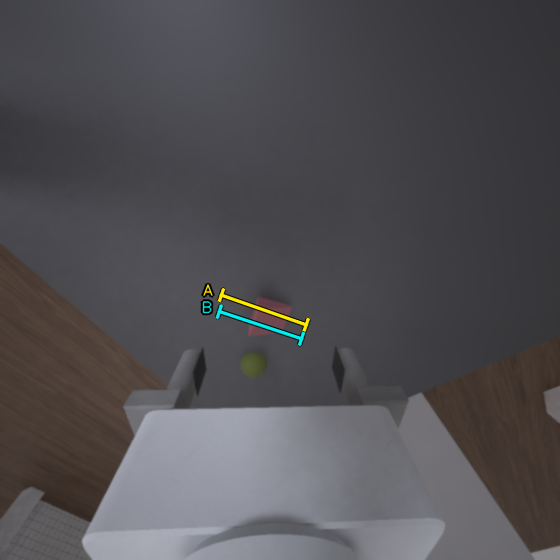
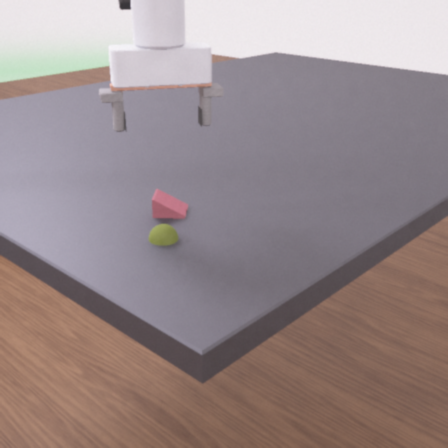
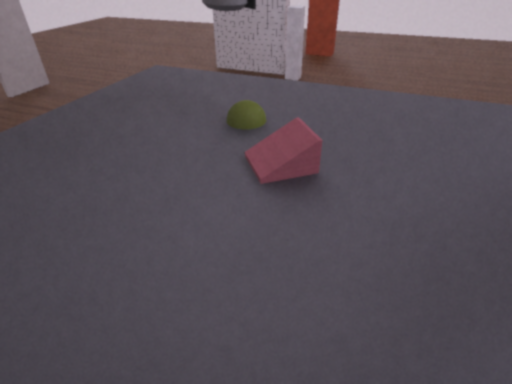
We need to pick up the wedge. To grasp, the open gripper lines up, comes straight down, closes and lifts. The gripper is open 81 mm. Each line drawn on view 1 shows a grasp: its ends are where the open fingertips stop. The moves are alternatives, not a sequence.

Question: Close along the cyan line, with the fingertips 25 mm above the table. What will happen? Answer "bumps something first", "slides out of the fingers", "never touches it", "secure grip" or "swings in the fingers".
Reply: never touches it

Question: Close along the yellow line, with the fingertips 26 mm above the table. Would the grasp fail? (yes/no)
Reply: yes
